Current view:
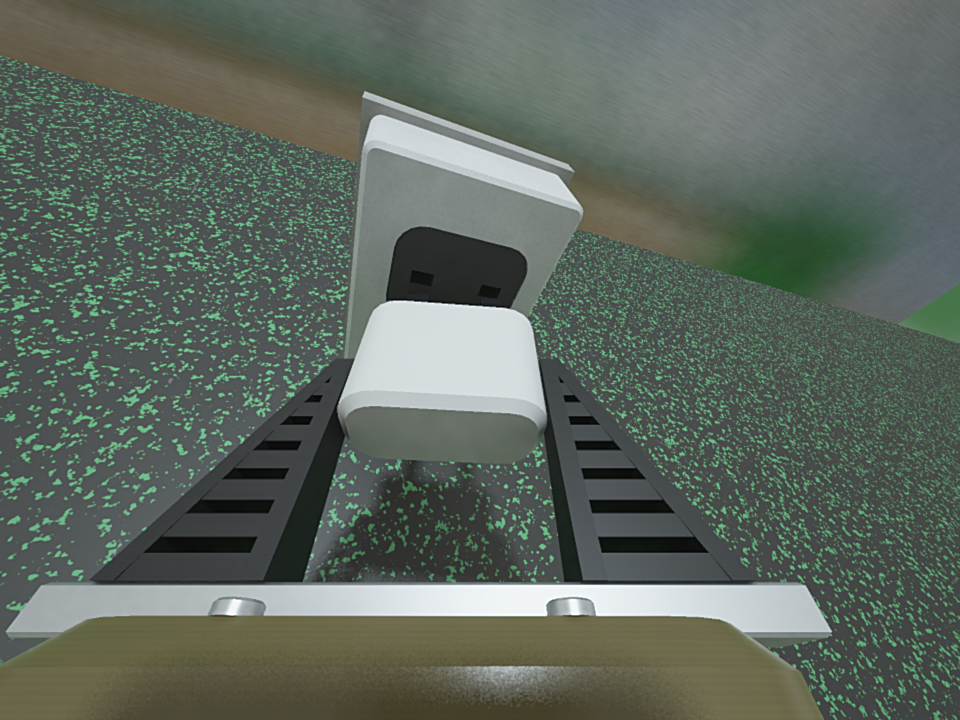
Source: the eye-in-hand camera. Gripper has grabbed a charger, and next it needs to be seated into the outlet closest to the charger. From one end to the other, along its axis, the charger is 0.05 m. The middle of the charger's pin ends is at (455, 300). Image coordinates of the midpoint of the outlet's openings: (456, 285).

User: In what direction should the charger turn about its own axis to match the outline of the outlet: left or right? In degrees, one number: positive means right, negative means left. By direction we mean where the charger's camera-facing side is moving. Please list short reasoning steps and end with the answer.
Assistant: Across its tip, its midline runs from (409, 296) to (500, 303)
Matched to the outlet, that would run from (410, 287) to (497, 311)
So it's rolled about 14° left
Answer: 14

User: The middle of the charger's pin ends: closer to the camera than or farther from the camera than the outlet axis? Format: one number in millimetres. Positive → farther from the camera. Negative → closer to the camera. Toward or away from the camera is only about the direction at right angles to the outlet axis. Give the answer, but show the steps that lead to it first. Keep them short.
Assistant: Tip at (455, 300), outlet at (456, 285)
Gap along the axis ≈ 3.6 mm
Pushed straight in, it lands at (454, 293)
Its miss has a component of 7.1 px farther from the camera
Scale that way ≈ 2.62 px/mm
Offset = 7.1 / 2.62 = 2.7 mm
Answer: 2.7

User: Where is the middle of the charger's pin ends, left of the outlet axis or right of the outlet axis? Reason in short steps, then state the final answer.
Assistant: Tip at (455, 300), outlet at (456, 285)
Gap along the axis ≈ 3.6 mm
Pushed straight in, it lands at (454, 293)
Its miss has a component of 3.6 px left
Scale that way ≈ 3.17 px/mm
Offset = 3.6 / 3.17 = 1.1 mm
Answer: Left

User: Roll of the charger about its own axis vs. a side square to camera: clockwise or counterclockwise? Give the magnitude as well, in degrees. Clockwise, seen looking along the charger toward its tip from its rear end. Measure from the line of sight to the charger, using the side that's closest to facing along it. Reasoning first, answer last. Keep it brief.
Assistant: Across its tip, its midline runs from (409, 296) to (500, 303)
Square to the camera, that would run from (409, 295) to (500, 304)
So it's rolled about 2° counterclockwise
Answer: 2° counterclockwise

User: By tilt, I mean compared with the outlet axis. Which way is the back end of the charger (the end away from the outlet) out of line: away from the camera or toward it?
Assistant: Toward it

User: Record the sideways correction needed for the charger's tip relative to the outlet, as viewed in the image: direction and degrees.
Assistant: Left, 7°

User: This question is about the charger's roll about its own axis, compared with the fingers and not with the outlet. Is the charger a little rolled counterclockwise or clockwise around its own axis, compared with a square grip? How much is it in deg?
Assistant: 5° clockwise
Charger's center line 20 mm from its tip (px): (451, 342)
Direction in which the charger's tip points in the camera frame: [0.00, -0.70, 0.71]
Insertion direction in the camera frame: [-0.13, -0.73, 0.67]
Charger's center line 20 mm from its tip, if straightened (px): (461, 345)
